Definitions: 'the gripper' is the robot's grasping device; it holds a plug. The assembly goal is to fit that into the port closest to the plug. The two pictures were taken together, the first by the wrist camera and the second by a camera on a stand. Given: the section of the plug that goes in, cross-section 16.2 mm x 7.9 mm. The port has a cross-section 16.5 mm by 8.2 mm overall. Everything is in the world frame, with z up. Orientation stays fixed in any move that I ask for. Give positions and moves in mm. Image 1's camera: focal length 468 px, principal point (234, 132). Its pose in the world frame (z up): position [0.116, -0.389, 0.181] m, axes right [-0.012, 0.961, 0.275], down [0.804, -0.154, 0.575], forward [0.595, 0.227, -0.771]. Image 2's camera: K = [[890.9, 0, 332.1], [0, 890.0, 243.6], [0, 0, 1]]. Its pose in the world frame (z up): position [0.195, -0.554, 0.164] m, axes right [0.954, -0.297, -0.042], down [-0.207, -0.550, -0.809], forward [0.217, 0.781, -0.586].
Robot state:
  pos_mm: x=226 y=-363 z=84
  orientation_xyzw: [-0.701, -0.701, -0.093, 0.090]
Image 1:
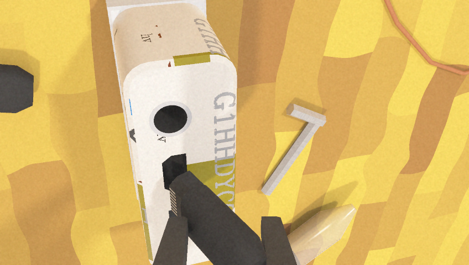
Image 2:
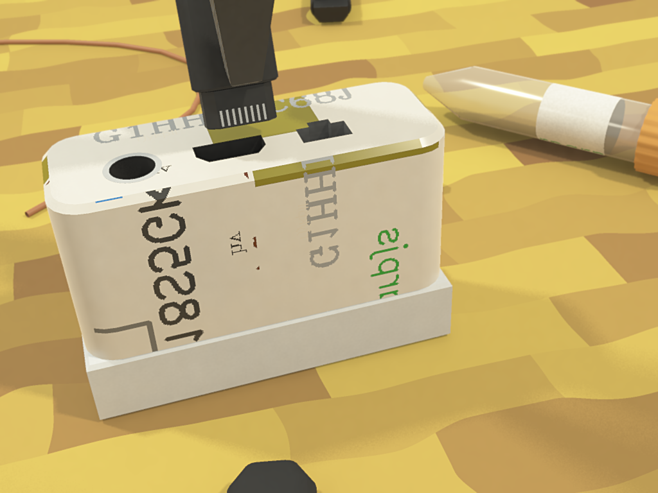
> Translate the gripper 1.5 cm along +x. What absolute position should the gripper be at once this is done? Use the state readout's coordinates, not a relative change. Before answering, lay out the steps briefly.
Now at x=226 y=-363 z=84
Move by x=15 y=0 z=0
x: 226 + 15 = 241
y: -363 + 0 = -363
z: 84 + 0 = 84
Answer: x=241 y=-363 z=84
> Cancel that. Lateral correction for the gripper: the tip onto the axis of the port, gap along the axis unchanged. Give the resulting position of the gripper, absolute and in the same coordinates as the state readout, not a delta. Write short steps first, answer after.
Now at x=226 y=-363 z=84
Move by x=-3 y=0 z=0
x: 226 - 3 = 223
y: -363 + 0 = -363
z: 84 + 0 = 84
Answer: x=223 y=-363 z=84
